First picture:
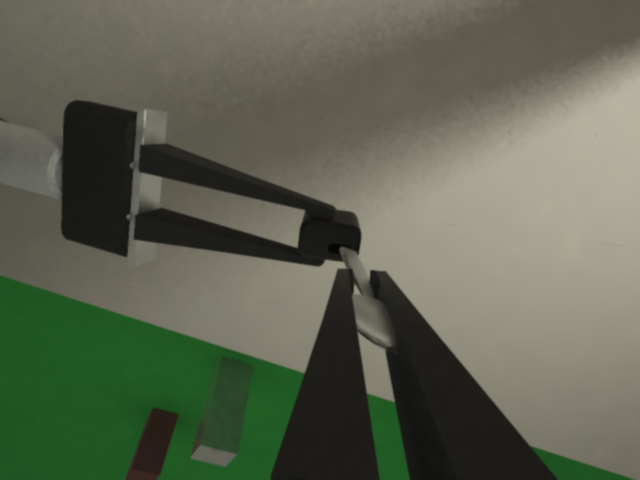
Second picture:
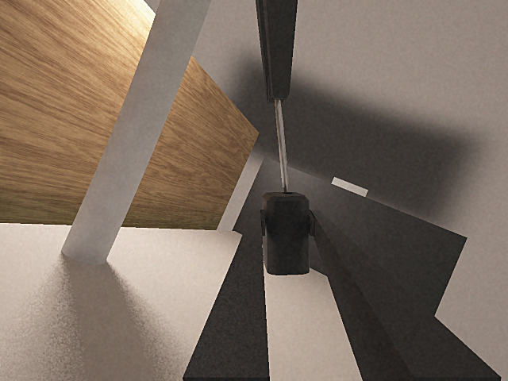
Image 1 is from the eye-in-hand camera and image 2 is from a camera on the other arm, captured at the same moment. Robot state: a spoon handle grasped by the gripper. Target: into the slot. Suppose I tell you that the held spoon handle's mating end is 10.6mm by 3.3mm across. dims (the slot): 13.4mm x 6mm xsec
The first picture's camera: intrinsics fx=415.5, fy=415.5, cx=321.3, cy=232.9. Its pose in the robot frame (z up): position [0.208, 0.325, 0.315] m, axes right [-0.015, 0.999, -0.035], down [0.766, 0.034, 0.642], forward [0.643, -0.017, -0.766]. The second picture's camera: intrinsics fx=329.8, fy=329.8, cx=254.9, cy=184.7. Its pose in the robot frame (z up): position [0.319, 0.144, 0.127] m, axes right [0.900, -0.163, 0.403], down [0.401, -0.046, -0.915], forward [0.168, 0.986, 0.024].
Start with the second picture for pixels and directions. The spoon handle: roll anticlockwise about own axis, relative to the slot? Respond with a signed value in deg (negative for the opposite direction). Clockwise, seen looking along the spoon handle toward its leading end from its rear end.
-15
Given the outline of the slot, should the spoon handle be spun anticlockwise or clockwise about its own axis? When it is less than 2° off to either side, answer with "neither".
Anticlockwise
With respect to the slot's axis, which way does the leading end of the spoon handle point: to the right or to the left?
Right
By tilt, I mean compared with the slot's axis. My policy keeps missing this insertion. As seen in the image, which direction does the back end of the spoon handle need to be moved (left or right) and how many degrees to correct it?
Right, 5 degrees
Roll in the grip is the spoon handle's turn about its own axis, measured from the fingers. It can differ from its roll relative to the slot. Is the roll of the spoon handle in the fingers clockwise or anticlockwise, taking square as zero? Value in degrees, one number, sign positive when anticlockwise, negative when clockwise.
-19
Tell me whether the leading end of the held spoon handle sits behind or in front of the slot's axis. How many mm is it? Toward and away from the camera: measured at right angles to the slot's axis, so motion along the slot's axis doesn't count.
4.8 mm behind
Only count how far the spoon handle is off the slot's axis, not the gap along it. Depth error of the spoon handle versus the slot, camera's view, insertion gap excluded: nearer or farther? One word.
farther
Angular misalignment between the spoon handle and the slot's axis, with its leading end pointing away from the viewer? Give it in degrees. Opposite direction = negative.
-3
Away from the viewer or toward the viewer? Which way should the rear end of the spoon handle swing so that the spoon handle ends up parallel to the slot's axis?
Toward
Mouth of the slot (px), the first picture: (339, 249)
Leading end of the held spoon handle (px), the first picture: (347, 250)
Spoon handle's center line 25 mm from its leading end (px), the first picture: (352, 261)
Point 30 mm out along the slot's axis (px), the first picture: (340, 266)
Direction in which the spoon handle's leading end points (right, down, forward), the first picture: [-0.04, -0.19, 0.98]
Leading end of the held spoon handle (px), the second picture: (286, 192)
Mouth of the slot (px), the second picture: (287, 193)
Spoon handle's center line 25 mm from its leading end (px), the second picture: (282, 150)
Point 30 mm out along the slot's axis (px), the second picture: (287, 141)
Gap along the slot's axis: 0.3 mm
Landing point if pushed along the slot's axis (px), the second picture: (286, 192)
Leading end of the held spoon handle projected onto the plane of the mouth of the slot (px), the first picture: (347, 250)
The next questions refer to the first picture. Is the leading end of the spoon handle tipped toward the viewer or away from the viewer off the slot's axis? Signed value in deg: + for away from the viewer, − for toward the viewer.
4
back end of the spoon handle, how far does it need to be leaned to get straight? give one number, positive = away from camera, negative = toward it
+4°
